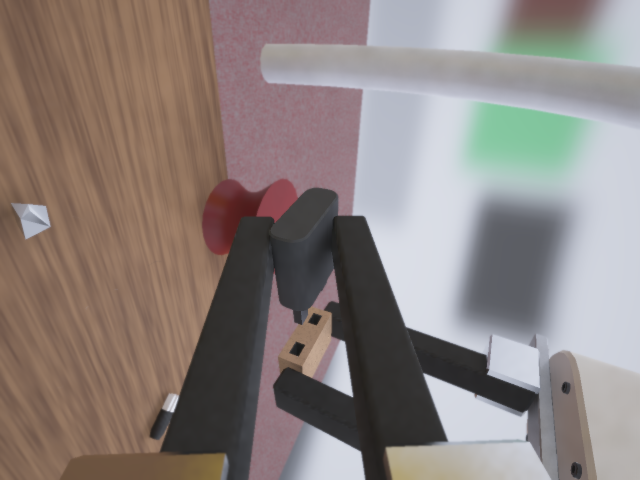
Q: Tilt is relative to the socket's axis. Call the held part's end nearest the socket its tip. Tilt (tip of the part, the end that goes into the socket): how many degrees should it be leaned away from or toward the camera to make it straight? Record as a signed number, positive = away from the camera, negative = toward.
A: -4°
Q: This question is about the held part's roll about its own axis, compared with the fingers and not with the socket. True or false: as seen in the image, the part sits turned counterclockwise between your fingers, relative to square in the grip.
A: False
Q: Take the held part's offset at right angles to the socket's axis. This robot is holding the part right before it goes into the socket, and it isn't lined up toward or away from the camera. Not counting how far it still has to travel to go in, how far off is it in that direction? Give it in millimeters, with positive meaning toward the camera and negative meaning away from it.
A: +5 mm
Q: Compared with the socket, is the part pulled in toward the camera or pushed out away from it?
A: Pulled in
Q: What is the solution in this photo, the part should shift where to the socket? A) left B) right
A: A
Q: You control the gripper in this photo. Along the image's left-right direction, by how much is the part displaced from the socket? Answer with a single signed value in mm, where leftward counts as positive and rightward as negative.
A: -3 mm
